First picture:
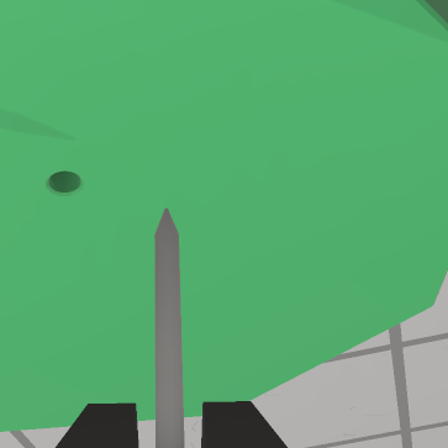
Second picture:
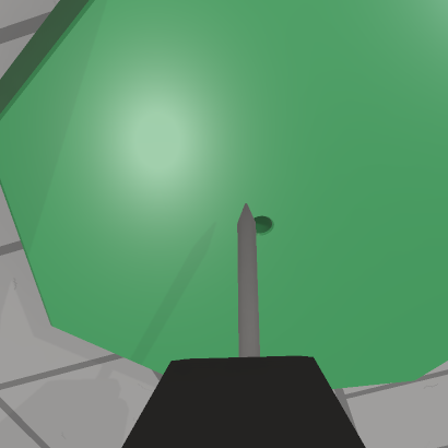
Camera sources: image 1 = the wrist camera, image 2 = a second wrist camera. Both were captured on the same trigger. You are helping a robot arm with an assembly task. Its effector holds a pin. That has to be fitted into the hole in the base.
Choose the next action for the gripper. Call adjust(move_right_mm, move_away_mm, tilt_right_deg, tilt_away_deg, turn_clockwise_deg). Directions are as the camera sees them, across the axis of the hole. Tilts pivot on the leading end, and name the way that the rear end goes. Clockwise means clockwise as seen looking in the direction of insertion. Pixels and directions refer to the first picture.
adjust(-10.4, 2.6, 4, 5, 0)
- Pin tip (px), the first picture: (166, 209)
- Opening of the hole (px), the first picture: (64, 183)
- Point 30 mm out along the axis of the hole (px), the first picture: (73, 435)
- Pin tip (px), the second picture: (246, 204)
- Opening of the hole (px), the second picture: (260, 225)
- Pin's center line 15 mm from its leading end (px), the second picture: (248, 291)
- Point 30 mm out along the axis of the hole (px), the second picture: (288, 389)
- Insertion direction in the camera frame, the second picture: [-0.10, -0.72, 0.69]
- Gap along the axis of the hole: 6.6 mm
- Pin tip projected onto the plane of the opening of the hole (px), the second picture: (241, 173)
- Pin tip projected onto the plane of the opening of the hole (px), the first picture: (161, 161)
